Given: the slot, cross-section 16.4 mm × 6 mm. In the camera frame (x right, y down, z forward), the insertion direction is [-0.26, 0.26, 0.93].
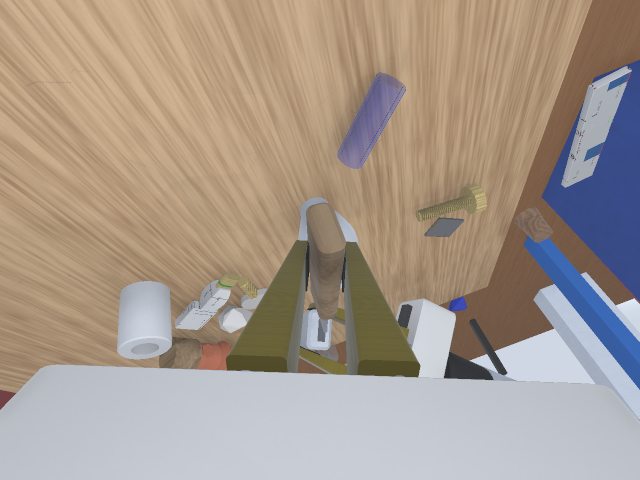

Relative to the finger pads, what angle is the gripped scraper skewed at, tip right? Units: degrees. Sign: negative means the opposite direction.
0
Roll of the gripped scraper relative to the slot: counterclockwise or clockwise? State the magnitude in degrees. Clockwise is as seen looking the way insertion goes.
19° counterclockwise
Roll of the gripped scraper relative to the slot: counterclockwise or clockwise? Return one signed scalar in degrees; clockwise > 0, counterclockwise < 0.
-19
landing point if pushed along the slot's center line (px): [320, 327]
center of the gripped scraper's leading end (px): [323, 327]
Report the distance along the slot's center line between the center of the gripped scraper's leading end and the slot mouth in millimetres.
Unclear at this size: roughly 4 to 32 mm. A closer look would help.
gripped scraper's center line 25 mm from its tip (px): [323, 317]
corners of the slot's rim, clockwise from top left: [318, 319], [326, 319], [324, 341], [317, 341]
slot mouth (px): [321, 330]
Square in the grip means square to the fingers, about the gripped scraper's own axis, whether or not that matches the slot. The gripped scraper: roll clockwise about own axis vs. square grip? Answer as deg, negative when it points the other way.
-19
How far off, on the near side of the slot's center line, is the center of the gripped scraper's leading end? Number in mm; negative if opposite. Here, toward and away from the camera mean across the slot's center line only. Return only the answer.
0.9
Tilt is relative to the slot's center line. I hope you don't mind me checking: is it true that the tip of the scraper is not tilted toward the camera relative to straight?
Yes
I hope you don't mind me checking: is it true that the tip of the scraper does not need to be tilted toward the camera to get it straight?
No
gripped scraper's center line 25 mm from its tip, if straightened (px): [333, 326]
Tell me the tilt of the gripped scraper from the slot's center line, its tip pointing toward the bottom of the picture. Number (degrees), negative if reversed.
15
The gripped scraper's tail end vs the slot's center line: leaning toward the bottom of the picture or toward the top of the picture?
up
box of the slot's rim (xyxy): [317, 319, 326, 341]
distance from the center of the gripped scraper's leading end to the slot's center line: 2.2 mm
